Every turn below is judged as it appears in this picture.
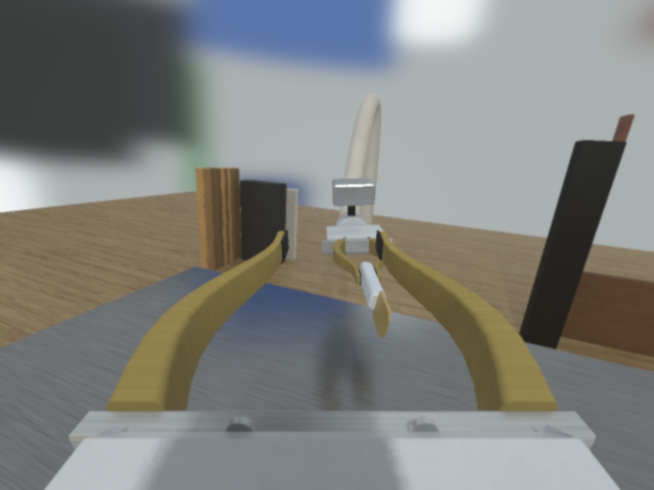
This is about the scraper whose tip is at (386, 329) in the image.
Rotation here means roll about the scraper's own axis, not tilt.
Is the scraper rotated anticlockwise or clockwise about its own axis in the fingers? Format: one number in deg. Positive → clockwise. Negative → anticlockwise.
16
